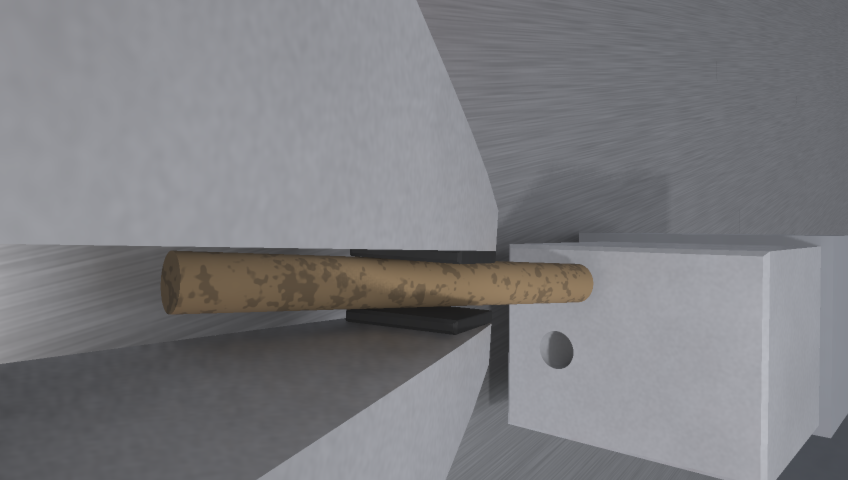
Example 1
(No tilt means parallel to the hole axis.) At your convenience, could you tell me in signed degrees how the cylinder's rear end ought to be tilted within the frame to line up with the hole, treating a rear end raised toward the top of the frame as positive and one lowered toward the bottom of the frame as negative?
-5.6°

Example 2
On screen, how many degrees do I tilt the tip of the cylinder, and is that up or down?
5.6°, up

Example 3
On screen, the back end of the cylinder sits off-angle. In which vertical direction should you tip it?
Down

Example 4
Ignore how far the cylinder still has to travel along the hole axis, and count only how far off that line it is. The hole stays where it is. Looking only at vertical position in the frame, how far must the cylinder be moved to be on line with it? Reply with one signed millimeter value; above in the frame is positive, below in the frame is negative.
-11.6 mm

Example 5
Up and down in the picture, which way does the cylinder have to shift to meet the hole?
Down

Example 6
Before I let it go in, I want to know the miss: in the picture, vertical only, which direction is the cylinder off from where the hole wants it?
Up

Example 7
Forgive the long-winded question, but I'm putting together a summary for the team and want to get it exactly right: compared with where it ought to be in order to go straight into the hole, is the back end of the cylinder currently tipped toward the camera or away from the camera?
Away

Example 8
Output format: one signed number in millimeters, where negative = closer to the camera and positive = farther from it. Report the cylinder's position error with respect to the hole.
-9.1
